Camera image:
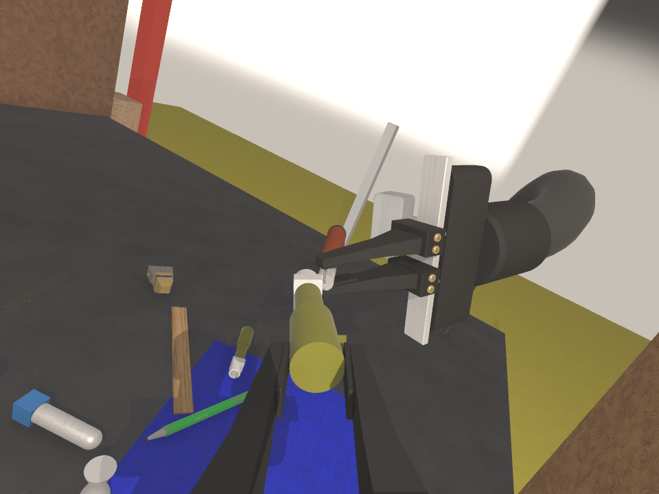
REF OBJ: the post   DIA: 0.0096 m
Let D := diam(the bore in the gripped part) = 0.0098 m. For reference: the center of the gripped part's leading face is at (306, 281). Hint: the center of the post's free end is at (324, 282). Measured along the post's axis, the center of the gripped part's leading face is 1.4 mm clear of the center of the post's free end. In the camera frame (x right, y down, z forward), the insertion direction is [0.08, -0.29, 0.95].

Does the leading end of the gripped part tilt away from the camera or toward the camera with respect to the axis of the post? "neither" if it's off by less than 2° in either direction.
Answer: away
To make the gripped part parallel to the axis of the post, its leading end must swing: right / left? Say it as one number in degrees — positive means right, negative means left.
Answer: 9
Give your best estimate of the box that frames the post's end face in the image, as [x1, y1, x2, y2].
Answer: [316, 274, 333, 290]
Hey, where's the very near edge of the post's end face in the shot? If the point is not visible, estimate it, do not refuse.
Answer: (327, 274)
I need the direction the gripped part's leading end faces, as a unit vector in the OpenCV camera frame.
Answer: [-0.10, -0.22, 0.97]
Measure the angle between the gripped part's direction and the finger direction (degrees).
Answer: 7°
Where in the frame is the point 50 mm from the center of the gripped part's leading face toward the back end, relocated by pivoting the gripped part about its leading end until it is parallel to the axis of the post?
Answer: (288, 326)
